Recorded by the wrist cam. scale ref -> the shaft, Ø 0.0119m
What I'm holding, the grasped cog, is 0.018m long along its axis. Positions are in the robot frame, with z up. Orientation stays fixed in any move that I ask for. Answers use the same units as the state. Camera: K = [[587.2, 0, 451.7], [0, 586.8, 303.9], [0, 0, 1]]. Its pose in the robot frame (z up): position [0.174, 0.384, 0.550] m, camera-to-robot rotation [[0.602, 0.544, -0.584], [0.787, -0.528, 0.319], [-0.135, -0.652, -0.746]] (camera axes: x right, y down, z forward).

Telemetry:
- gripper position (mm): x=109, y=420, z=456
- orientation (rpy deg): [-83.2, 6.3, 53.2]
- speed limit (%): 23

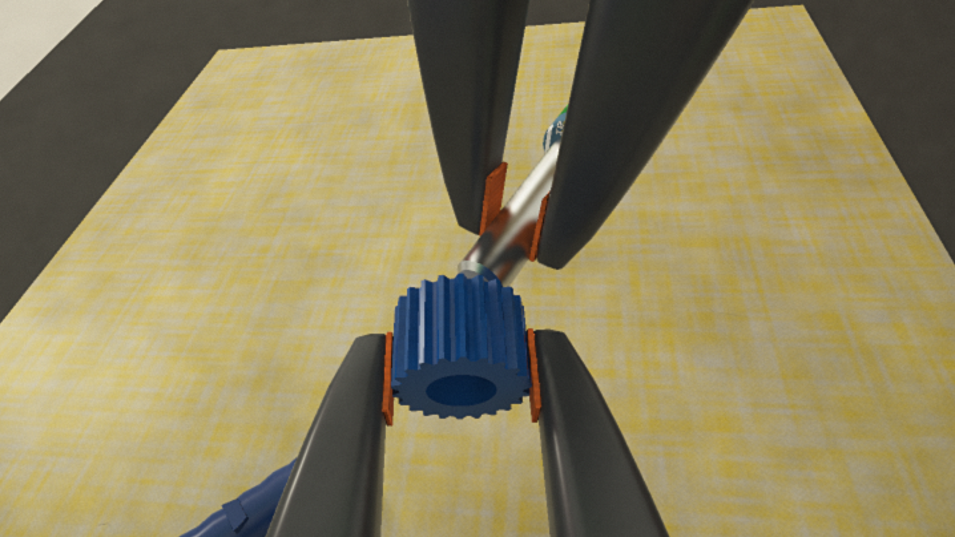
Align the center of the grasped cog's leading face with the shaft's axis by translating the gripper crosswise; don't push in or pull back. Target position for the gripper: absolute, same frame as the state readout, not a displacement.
x=109, y=420, z=456
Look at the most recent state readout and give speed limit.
23%
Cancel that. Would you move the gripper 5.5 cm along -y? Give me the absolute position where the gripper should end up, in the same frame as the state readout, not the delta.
x=109, y=365, z=456
